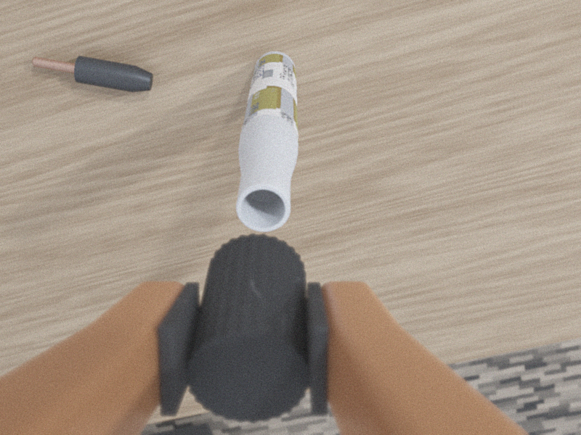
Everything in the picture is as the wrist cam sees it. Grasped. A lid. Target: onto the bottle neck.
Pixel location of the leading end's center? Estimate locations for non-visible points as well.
[257, 275]
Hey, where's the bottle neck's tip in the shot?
[263, 209]
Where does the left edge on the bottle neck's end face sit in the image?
[236, 206]
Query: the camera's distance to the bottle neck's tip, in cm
13.5 cm
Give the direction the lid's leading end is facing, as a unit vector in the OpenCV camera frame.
[0.00, -0.49, 0.87]
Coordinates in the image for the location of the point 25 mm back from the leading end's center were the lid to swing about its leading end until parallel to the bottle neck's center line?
[249, 365]
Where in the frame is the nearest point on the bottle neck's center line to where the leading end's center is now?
[257, 271]
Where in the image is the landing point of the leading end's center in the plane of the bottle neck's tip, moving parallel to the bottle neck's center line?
[262, 212]
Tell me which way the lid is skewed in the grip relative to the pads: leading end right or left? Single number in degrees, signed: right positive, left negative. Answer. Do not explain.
0
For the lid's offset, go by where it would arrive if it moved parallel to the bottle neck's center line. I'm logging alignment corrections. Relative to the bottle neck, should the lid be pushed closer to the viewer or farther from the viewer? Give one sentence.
It should be pushed closer to the viewer.
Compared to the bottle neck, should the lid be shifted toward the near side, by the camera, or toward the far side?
Toward the near side, 0.8 mm.
